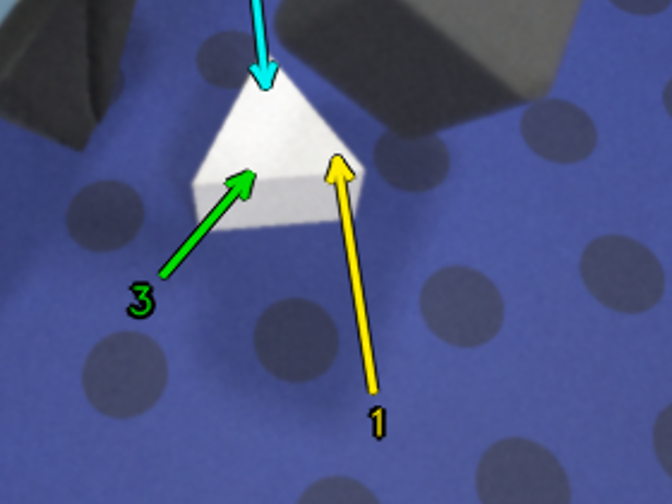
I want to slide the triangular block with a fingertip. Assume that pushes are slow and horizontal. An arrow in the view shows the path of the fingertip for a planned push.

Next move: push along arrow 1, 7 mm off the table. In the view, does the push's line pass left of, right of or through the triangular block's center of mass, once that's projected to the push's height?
Right of it

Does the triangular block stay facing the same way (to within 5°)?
No.
